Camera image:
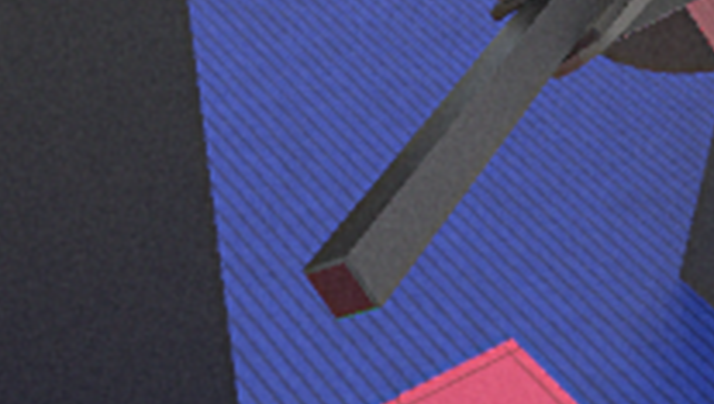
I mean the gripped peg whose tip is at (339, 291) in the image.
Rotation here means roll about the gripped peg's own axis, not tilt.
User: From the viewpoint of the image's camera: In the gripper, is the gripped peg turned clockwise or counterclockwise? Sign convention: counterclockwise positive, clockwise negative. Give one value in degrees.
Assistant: -9
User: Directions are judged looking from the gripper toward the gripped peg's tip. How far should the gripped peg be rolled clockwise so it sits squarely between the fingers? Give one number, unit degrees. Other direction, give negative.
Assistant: 9
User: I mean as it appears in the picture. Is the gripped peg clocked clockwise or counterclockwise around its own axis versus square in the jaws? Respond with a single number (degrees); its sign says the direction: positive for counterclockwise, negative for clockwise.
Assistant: -9
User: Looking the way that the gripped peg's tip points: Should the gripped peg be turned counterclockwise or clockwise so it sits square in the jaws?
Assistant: clockwise
